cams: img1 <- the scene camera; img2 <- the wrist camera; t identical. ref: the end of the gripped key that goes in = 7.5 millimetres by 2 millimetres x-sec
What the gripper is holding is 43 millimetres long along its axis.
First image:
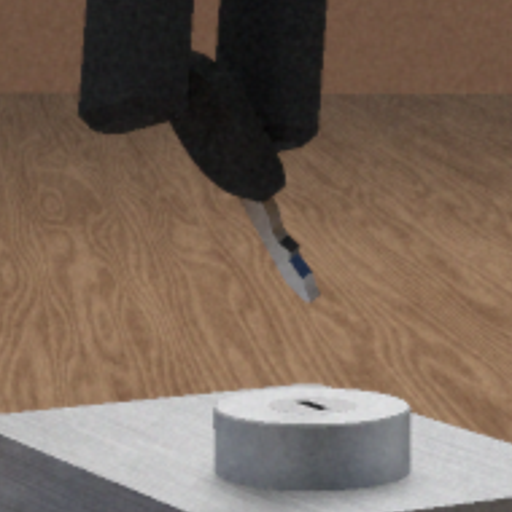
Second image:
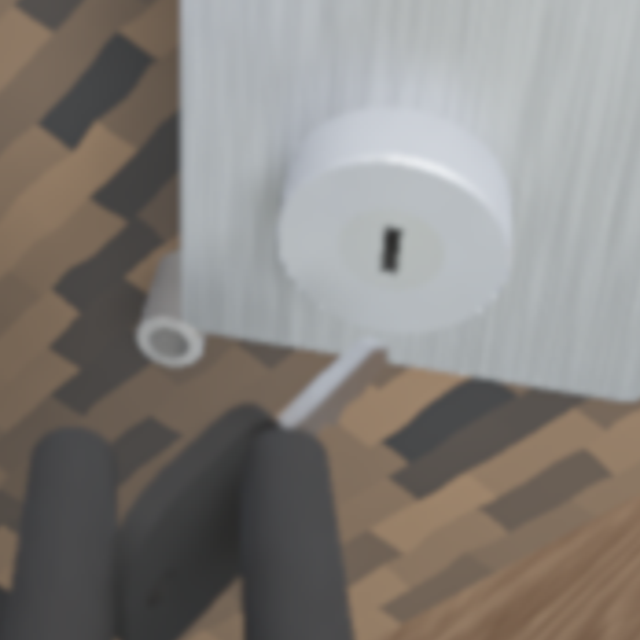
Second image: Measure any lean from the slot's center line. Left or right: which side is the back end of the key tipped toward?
Left

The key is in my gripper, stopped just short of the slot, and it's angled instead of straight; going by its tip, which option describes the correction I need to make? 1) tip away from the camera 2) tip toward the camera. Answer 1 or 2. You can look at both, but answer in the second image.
1

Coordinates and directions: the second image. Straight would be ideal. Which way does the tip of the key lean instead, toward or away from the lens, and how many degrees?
Toward the lens, 2°
